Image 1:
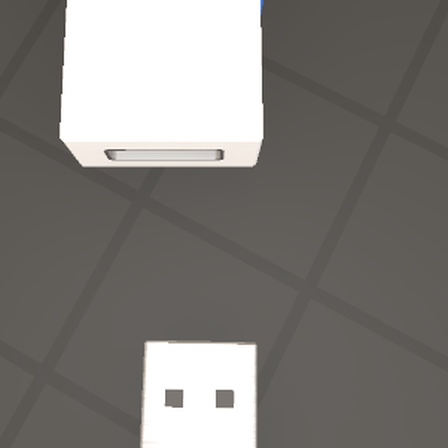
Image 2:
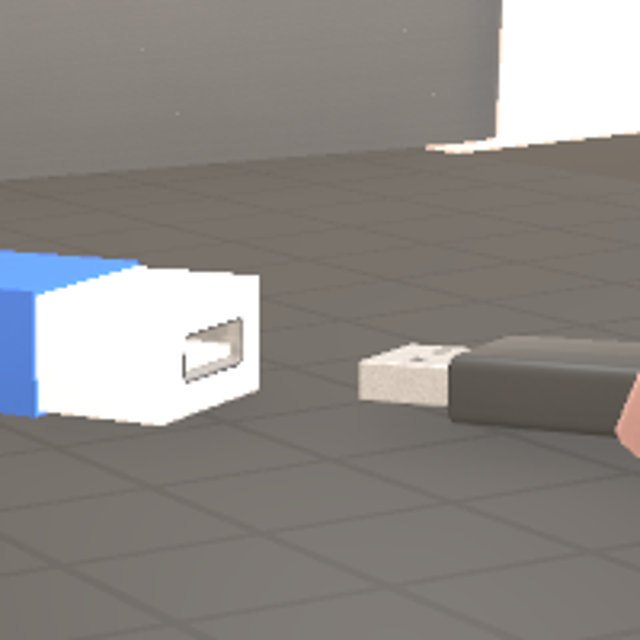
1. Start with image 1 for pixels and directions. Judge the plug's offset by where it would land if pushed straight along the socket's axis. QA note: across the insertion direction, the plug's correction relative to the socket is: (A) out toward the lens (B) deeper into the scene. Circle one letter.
A

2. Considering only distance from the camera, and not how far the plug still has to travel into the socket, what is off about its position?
It is too far from the camera

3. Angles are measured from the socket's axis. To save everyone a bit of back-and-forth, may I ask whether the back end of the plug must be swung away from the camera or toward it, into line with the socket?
Away

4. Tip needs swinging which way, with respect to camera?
Toward the camera.

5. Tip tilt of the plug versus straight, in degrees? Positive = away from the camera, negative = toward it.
+2°

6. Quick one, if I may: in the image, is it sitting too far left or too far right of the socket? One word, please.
right

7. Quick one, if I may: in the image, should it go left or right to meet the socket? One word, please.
left

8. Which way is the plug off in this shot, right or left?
It's off to the right.
